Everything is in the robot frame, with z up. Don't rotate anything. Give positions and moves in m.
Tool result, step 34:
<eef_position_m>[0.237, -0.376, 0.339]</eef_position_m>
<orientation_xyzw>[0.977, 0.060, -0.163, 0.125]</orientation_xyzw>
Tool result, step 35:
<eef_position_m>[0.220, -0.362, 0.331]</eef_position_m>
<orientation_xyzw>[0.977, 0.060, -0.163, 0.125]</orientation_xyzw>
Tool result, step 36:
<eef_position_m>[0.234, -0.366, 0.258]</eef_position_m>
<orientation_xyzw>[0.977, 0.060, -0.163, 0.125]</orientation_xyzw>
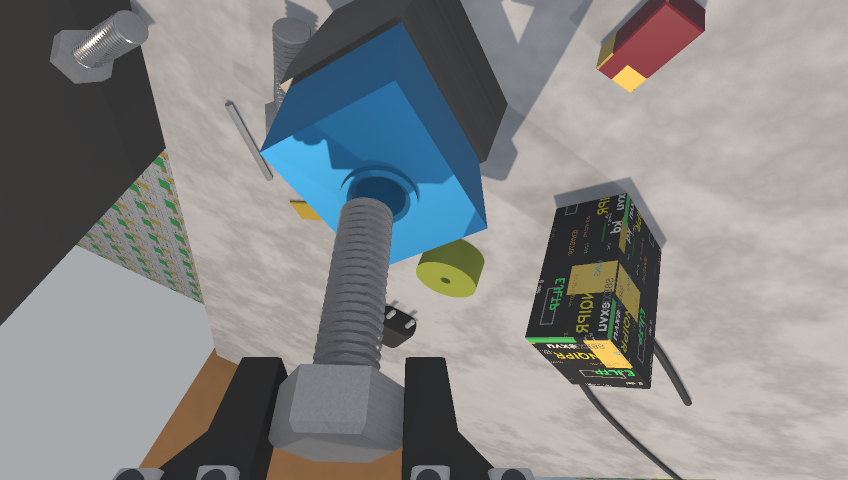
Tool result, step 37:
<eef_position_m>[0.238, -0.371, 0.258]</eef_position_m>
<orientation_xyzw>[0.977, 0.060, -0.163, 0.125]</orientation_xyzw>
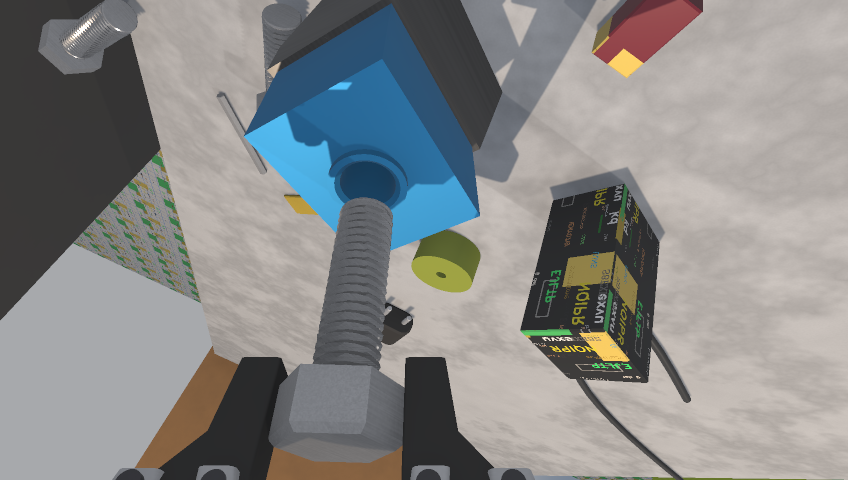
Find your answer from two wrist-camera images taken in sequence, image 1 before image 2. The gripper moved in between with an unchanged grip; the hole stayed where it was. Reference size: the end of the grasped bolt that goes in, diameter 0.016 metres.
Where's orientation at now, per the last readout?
[0.977, 0.060, -0.163, 0.125]
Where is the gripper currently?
[0.238, -0.371, 0.258]
